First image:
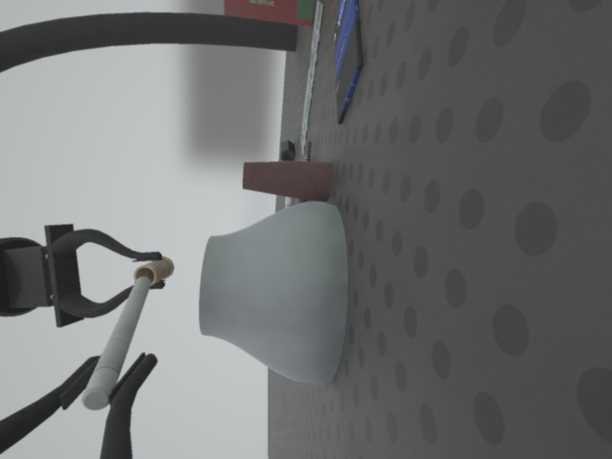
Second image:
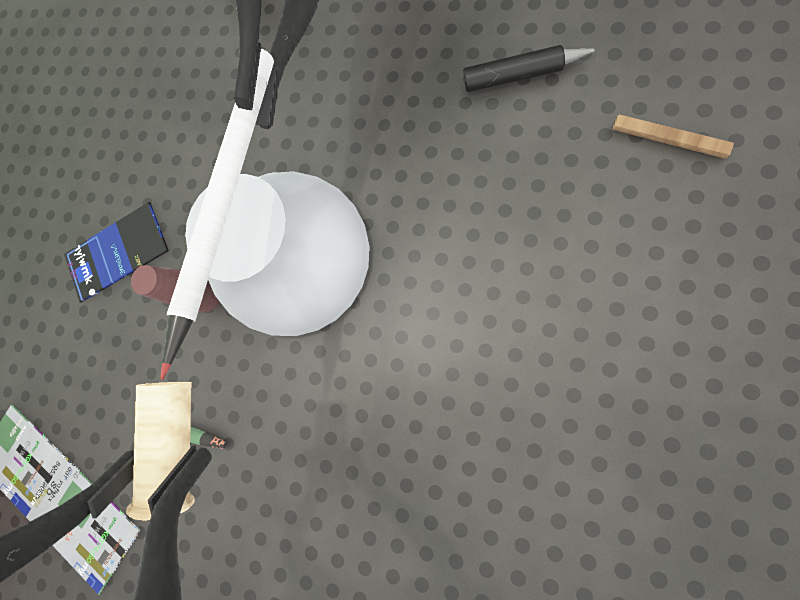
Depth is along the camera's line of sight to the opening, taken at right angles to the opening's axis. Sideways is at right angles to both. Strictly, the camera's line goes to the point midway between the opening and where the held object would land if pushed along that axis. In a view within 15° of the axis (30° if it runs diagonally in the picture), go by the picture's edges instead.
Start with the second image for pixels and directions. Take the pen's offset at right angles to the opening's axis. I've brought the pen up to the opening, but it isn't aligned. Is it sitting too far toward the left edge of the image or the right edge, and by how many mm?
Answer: The left edge, 0.8 mm

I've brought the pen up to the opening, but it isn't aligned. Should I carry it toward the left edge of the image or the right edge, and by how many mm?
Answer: The right edge, 0.8 mm

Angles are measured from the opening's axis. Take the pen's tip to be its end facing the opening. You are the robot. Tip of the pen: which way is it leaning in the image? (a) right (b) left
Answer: b

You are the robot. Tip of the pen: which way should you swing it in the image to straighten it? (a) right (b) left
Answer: a

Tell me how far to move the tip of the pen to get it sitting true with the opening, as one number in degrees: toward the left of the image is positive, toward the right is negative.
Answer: -15°

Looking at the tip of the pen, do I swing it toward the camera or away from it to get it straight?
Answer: Away

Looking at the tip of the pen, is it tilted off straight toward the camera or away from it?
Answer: Toward

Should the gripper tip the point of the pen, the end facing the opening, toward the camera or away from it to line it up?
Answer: Away from it

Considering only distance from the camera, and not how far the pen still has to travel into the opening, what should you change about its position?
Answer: Move it closer to the camera

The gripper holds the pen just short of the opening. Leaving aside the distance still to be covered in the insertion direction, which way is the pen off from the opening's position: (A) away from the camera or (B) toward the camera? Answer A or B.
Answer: A

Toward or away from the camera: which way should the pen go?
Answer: Toward the camera
